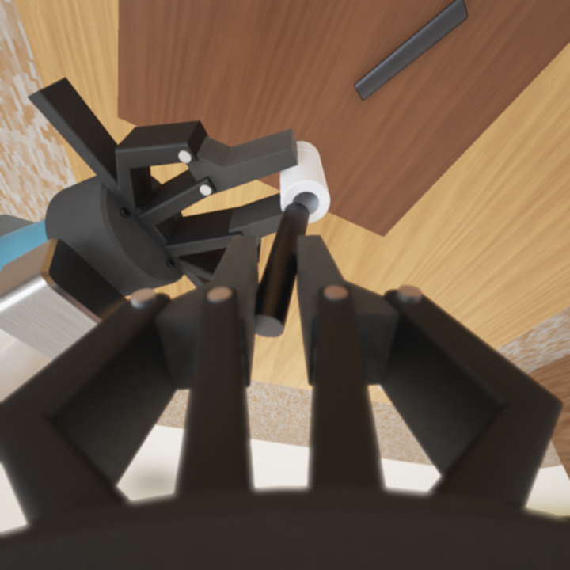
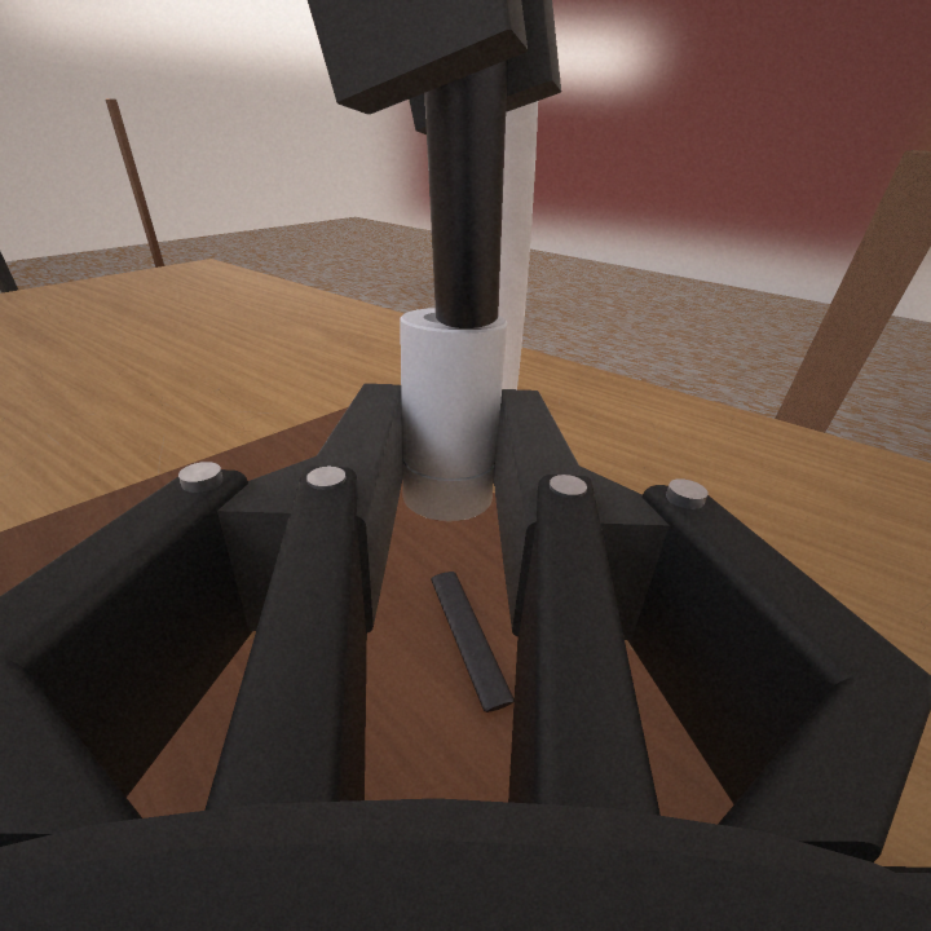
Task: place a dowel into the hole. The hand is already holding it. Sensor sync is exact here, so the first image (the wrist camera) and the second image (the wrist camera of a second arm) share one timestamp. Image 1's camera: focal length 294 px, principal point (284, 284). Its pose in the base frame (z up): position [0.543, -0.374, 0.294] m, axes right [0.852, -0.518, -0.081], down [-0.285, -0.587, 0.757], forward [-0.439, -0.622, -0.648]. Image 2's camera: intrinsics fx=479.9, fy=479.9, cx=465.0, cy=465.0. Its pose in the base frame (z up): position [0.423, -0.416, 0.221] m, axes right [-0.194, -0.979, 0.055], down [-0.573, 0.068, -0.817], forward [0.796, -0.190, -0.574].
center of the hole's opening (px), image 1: (305, 204)
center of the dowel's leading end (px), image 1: (296, 214)
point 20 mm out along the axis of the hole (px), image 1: (309, 234)
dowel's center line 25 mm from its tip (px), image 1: (285, 255)
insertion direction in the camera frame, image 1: [-0.03, -0.73, 0.68]
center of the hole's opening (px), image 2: (454, 318)
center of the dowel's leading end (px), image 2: (467, 315)
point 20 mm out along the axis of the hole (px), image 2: (458, 191)
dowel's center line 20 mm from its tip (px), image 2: (466, 181)
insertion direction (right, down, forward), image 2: [-0.05, 0.88, 0.47]
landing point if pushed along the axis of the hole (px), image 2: (466, 324)
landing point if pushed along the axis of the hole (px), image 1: (296, 212)

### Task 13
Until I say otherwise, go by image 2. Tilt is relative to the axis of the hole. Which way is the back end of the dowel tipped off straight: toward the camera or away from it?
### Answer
The back end is tipped toward the camera.

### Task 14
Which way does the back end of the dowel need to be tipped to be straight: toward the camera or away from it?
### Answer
The back end needs to be tipped away from the camera.

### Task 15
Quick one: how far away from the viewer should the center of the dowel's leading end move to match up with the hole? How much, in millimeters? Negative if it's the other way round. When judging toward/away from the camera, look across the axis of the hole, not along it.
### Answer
4.7

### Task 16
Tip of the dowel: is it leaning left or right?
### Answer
Right.

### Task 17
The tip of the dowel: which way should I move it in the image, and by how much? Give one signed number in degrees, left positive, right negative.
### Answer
3.2°

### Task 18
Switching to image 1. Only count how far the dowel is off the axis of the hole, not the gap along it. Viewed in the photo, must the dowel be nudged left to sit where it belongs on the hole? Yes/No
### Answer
No

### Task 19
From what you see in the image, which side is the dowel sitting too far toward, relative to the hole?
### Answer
The left
